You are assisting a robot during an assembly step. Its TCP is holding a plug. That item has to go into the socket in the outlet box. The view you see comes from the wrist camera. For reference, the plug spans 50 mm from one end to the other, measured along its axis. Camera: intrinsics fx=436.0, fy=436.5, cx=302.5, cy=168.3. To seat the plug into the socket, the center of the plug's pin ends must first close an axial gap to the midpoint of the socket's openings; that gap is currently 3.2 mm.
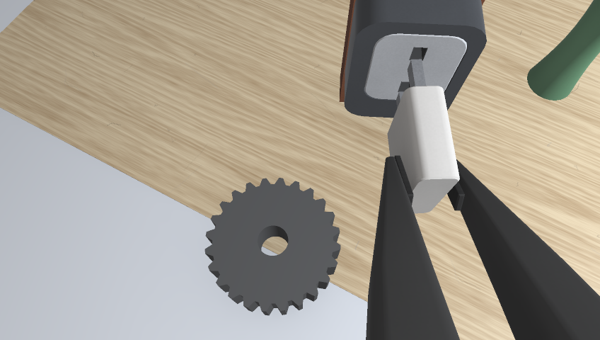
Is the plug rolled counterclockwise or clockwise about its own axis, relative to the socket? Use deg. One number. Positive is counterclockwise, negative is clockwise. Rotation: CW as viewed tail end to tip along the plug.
0
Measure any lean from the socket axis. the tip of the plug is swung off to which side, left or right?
left
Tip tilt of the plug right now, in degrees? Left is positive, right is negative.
+5°
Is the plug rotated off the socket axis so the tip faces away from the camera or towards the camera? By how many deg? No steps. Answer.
2° towards
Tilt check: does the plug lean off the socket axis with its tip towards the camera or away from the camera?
towards
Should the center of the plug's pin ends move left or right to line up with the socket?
right
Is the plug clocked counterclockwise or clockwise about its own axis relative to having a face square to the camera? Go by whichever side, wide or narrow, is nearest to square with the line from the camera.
clockwise
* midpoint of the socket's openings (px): [411, 71]
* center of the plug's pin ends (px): [407, 79]
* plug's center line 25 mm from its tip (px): [416, 135]
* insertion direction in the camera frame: [0.06, -0.92, 0.40]
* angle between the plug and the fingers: 33°
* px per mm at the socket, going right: 2.6
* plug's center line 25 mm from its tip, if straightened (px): [410, 134]
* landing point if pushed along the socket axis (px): [407, 73]
